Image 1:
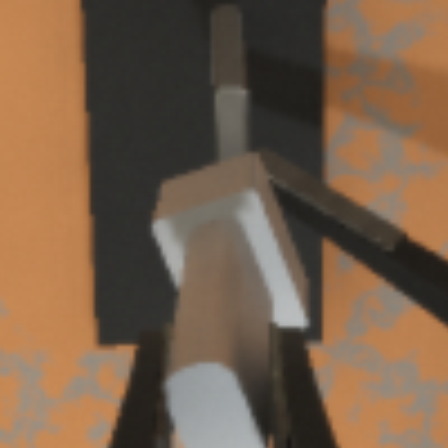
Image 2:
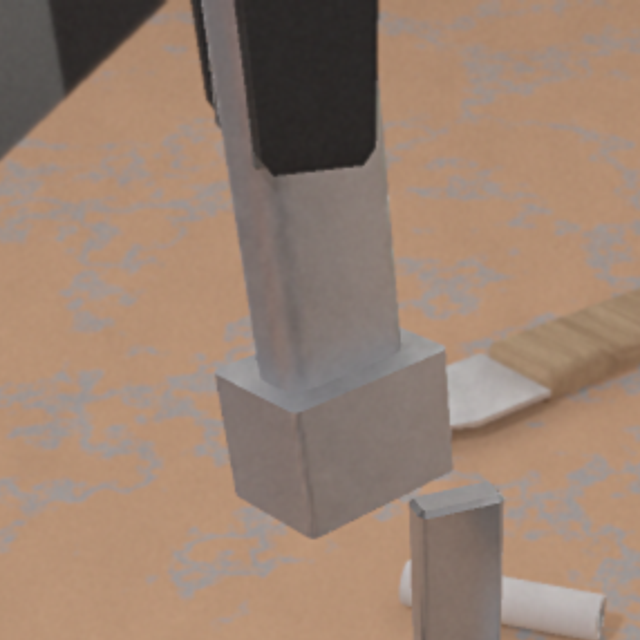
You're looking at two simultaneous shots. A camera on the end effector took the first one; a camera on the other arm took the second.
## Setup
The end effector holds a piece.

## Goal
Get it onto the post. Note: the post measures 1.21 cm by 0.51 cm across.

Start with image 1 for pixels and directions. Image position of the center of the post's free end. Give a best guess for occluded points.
x=231, y=128
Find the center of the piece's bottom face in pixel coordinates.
x=234, y=232
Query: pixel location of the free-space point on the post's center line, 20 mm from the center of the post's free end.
x=233, y=167
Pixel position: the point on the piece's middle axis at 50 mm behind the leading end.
x=221, y=387
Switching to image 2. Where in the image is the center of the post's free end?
x=456, y=495
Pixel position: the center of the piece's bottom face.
x=346, y=482
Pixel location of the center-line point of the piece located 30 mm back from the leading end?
x=317, y=242
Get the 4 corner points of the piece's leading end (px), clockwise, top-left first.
x=232, y=495, x=375, y=429, x=457, y=470, x=312, y=542
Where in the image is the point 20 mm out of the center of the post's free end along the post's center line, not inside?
x=456, y=353
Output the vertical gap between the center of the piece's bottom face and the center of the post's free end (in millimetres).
5.6 mm
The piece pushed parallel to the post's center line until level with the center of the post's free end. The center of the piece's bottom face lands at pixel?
x=348, y=520
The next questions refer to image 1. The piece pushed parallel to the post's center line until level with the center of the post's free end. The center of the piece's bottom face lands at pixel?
x=233, y=220
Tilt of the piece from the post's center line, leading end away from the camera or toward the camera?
Toward
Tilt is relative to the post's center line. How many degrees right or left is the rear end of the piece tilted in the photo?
3° left.
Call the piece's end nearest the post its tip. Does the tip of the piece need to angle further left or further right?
Further left
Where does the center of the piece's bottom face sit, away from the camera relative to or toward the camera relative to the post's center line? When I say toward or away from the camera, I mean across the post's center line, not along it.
Away
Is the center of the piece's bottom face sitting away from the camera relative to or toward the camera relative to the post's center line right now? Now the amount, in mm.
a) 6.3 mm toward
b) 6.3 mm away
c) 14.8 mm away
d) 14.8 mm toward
c
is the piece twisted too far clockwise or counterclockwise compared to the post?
counterclockwise
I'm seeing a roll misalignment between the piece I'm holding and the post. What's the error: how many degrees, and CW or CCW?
20° CCW
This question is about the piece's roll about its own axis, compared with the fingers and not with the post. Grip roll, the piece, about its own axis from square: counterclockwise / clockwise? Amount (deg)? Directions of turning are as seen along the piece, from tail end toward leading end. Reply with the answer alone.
Counterclockwise, 20°
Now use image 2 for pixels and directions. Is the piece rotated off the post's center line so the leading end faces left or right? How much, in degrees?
Right, 3°
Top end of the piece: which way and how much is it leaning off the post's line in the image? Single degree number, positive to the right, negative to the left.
-3°
